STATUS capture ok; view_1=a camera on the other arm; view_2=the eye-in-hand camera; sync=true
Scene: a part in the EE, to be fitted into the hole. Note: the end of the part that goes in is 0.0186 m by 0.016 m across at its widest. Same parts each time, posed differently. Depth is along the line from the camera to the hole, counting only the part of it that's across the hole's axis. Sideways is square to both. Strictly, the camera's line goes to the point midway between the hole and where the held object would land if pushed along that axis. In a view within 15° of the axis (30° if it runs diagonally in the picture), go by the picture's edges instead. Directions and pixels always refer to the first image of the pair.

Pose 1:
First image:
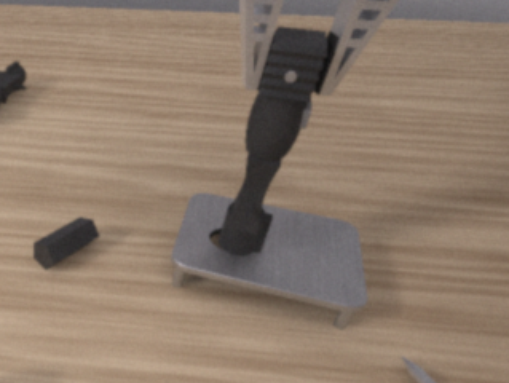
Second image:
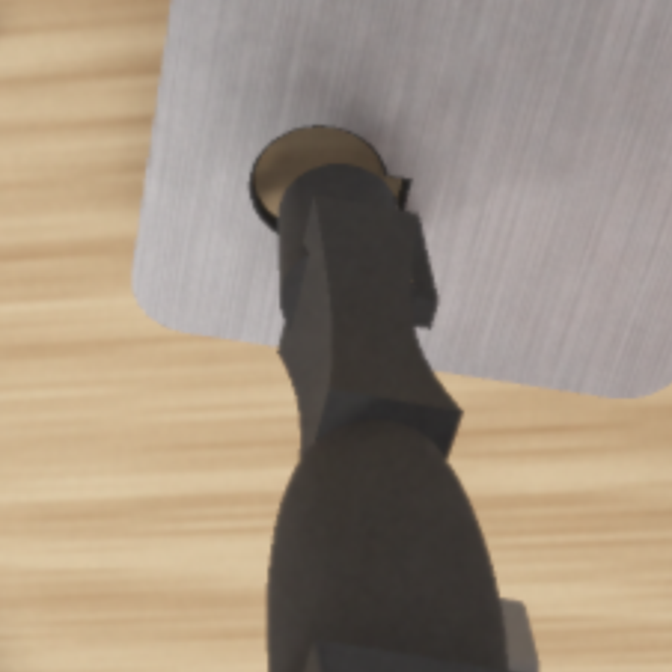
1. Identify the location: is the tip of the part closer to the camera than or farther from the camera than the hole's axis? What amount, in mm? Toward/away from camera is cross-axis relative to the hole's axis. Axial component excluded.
Closer, 3 mm
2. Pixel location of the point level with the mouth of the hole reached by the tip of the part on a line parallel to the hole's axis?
[236, 245]
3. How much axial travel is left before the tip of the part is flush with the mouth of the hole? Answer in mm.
0 mm

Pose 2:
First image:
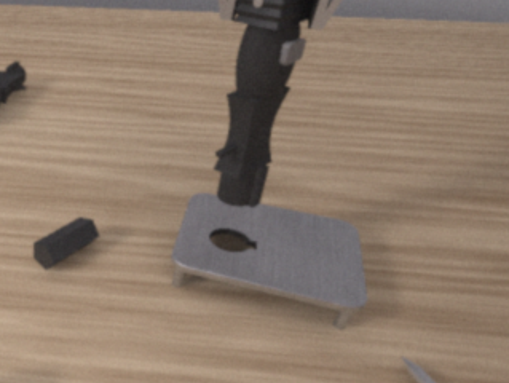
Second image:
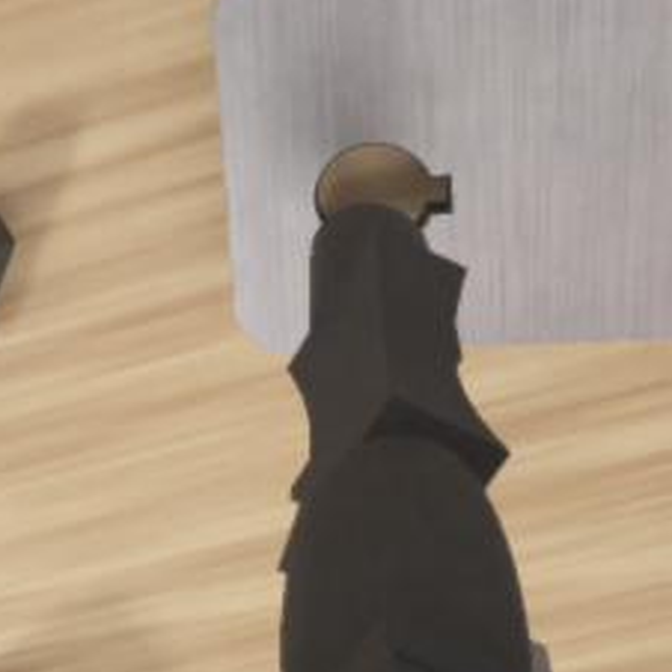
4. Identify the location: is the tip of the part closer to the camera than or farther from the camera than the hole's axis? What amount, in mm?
Farther, 3 mm
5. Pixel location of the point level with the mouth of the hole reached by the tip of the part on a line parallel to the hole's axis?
[224, 235]
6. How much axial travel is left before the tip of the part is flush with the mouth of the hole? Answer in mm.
21 mm

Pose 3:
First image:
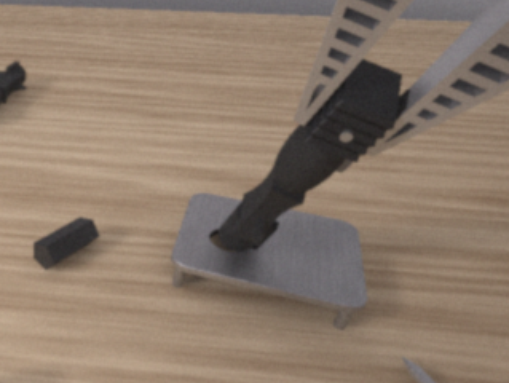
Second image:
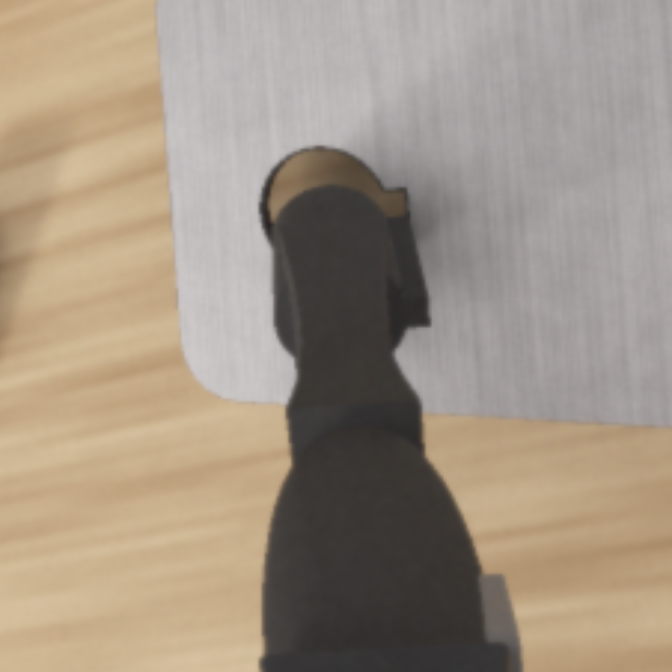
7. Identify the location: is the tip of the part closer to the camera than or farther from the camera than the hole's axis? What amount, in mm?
Closer, 2 mm
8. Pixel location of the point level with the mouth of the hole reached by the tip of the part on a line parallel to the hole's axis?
[233, 243]
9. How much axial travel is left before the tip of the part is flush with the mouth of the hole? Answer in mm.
3 mm

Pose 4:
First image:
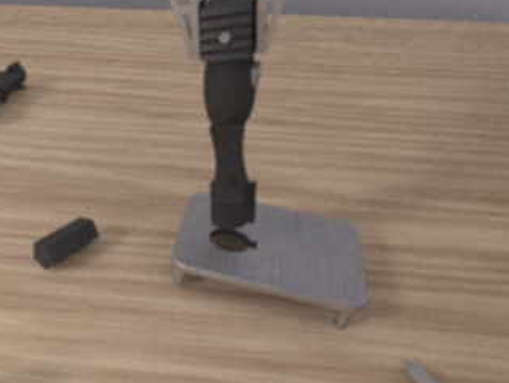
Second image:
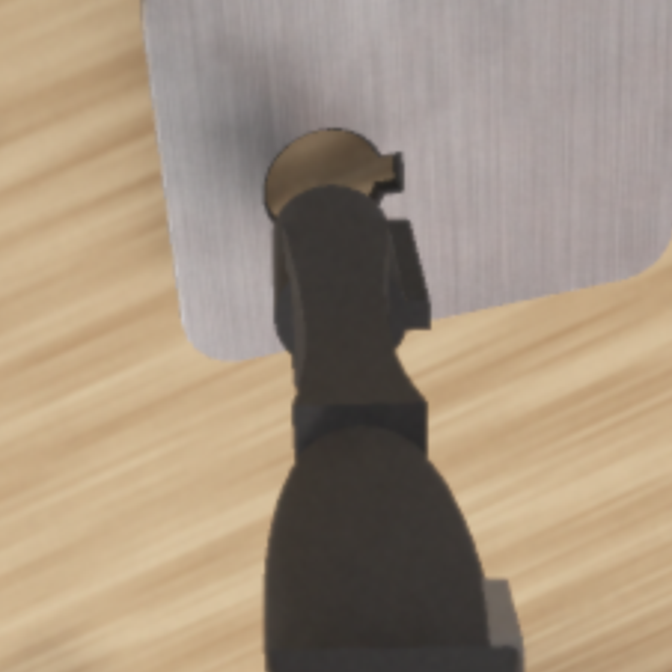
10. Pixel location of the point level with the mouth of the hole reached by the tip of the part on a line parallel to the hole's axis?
[224, 239]
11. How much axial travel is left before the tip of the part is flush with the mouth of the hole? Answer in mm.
11 mm

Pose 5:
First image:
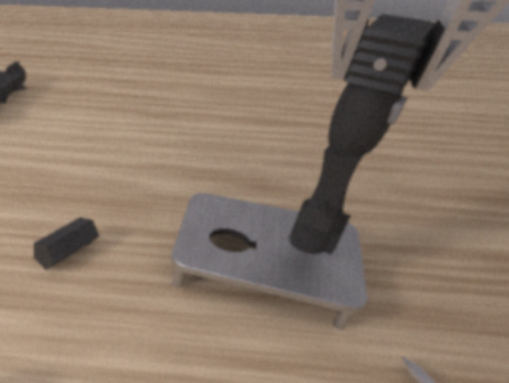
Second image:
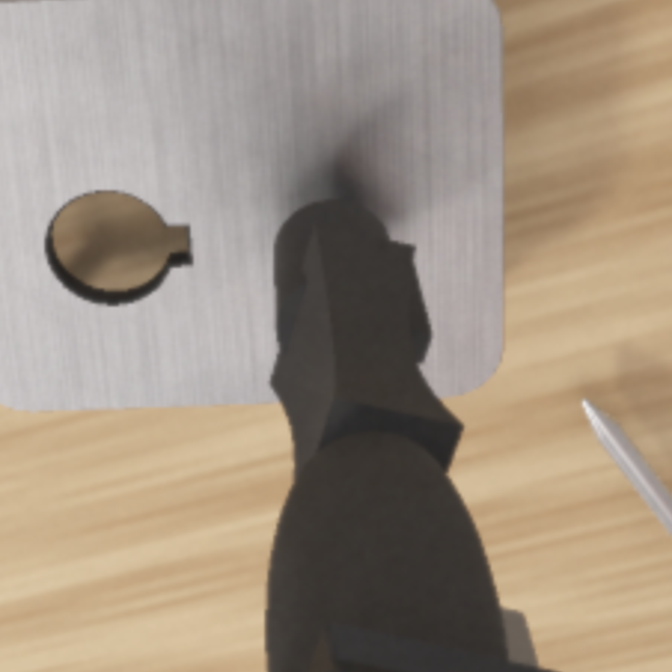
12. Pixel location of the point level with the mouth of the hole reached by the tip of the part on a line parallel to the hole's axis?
[303, 253]
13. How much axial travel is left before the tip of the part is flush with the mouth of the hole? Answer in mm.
6 mm

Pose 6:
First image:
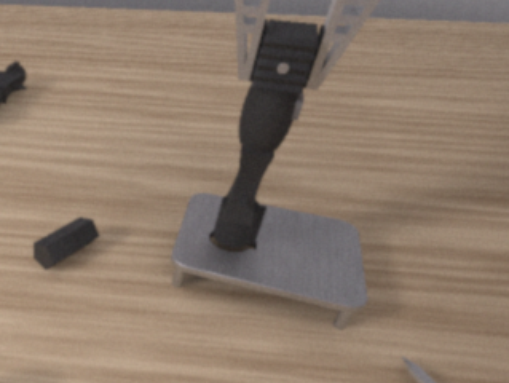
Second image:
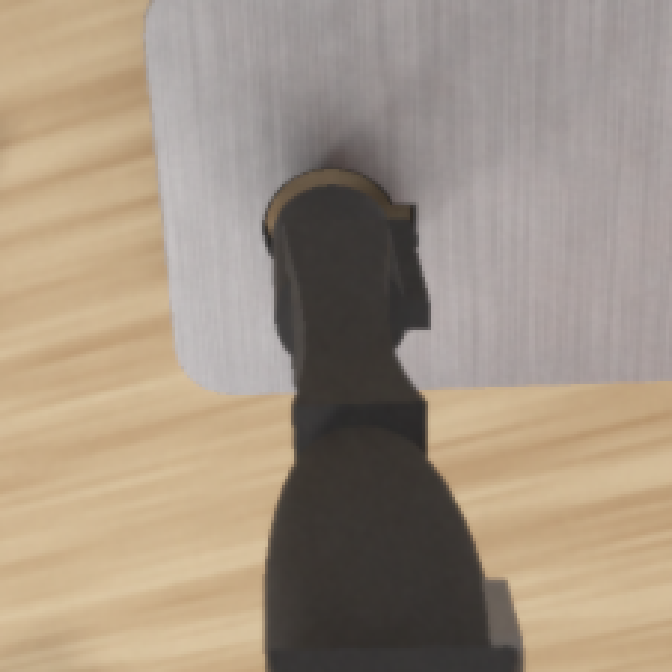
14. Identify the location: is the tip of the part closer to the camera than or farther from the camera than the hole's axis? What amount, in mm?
0 mm
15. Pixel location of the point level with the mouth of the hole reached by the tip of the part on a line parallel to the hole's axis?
[229, 239]
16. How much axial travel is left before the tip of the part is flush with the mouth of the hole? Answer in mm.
1 mm
